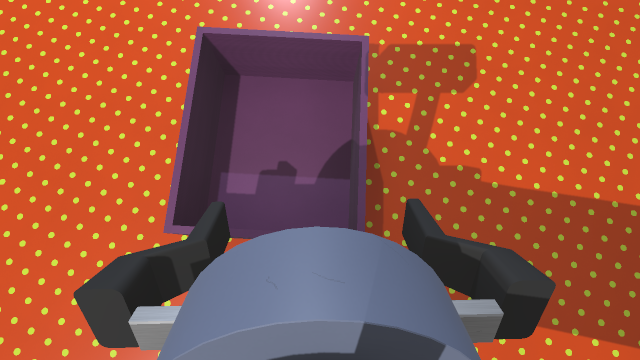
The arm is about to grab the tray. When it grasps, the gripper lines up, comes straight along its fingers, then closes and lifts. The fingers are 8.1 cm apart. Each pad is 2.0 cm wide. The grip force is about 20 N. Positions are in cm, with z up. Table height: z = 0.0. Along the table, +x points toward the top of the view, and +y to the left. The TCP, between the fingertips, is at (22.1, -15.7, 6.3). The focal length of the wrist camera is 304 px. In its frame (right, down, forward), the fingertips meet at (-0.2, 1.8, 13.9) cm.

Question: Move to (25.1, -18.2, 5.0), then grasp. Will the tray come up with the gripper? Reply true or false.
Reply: true

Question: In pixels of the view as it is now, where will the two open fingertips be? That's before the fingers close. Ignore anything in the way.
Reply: (287, 164) and (442, 162)

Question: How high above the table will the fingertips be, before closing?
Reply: 5.0 cm

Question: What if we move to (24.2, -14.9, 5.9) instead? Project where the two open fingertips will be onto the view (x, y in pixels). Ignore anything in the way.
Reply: (215, 177) and (382, 175)

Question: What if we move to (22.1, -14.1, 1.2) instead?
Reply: (226, 227) and (356, 225)

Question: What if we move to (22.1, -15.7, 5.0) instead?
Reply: (235, 222) and (396, 220)

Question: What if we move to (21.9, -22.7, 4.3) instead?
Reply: (371, 227) and (525, 225)

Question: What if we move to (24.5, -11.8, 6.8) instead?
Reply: (143, 166) and (319, 164)

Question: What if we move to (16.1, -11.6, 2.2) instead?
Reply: (166, 337) and (314, 334)

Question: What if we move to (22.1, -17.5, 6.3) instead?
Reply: (266, 220) and (442, 217)

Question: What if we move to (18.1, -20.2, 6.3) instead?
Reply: (326, 315) and (512, 311)
